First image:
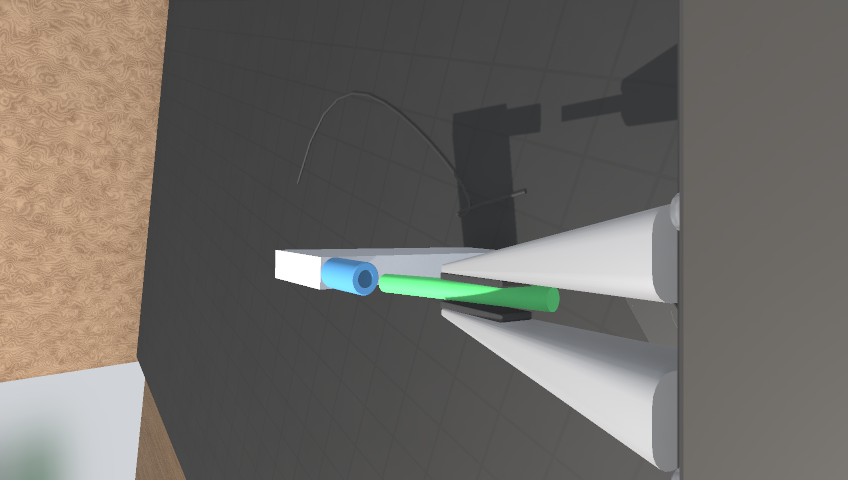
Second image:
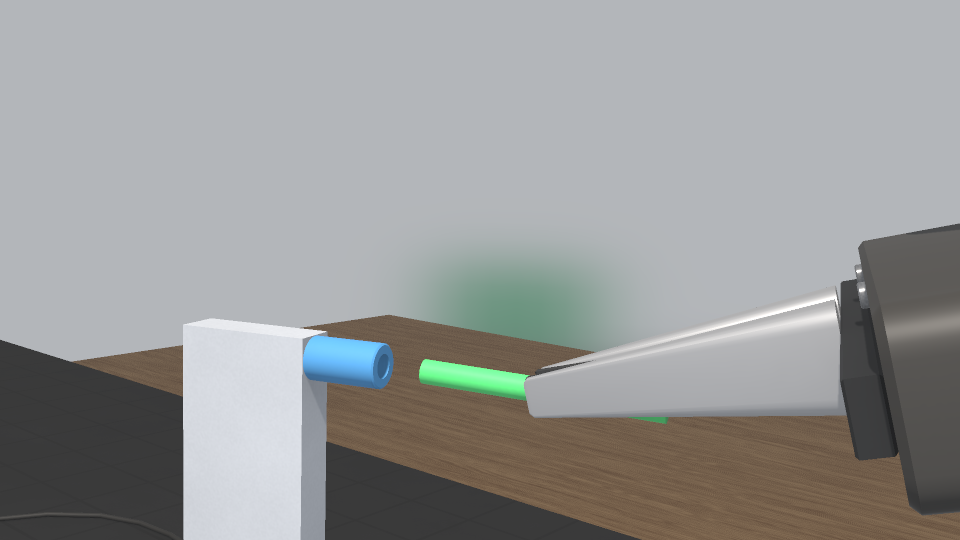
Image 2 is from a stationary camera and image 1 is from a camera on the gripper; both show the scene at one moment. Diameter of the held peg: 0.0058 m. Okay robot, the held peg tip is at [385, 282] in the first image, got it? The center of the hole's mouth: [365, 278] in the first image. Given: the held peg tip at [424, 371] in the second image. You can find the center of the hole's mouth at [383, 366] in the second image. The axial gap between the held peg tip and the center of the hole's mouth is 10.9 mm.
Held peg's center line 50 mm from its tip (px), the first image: [522, 296]
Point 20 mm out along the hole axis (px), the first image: [404, 286]
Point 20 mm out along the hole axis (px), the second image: [459, 375]
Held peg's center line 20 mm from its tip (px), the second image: [503, 384]
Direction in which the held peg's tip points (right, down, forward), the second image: [-0.94, -0.12, 0.32]
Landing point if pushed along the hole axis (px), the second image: [383, 366]
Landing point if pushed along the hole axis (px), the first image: [365, 278]
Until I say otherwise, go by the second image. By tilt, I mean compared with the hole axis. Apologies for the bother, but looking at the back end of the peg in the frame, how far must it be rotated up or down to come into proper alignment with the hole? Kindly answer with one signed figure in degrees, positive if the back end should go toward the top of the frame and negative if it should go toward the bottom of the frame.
+1.9°
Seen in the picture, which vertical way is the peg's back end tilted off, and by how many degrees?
Down, 1.9°
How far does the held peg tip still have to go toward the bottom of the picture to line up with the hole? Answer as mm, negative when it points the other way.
0.0
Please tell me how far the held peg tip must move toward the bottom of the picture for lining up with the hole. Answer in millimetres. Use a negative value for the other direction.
0.0
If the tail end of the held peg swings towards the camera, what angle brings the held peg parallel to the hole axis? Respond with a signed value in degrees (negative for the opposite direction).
3.8
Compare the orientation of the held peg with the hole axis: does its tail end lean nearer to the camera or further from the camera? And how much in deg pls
Further, 3.8°
